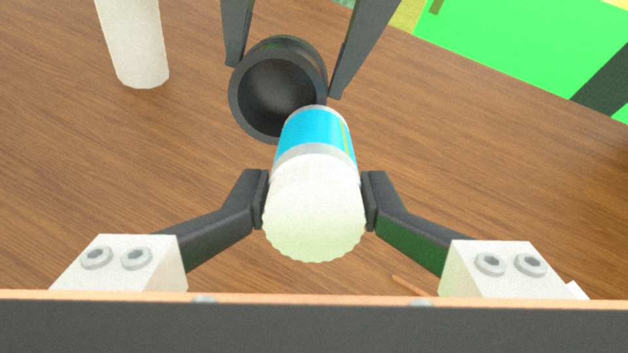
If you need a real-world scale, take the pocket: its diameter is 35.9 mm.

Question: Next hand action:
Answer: Move the held jar 19.9 mm left and 11.9 mm to the near side. Then guide it straight in.
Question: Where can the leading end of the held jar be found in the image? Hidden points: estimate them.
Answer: (315, 136)
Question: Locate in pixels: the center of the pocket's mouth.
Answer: (277, 100)
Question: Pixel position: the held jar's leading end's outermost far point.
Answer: (310, 161)
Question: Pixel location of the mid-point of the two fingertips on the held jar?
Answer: (314, 181)
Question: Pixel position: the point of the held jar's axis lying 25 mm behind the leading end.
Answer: (315, 160)
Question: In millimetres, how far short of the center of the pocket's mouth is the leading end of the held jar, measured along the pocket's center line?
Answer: 4.4 mm
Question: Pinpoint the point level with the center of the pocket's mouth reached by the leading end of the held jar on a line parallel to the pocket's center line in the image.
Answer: (315, 132)
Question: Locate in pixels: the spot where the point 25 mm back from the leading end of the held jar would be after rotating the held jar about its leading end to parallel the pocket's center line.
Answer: (315, 160)
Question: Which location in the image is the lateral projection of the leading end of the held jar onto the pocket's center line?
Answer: (276, 103)
